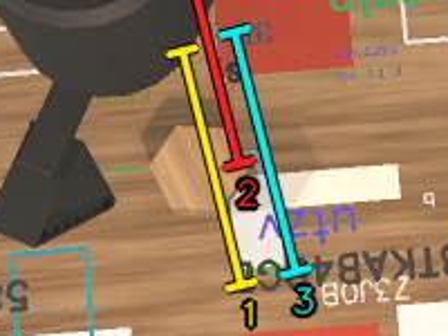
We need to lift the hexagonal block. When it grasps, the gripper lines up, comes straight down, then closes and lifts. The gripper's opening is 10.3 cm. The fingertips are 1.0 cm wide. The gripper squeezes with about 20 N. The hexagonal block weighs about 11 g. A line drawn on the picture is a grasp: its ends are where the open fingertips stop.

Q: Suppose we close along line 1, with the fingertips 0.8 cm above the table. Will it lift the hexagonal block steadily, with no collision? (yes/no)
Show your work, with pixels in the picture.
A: Open fingertips: [182, 51] and [241, 285]
Way in: clear.
The fingers overlap it by 0.9 cm from their tips.
Width at the pads: 3.6 cm
Once gripped, the pads press on it about 10° from head-on.
Weight: about 11 g
Center of mass: [198, 172], 0.6 cm horizontally from the middle of where it's gripped
The pads can hold that.
Answer: yes
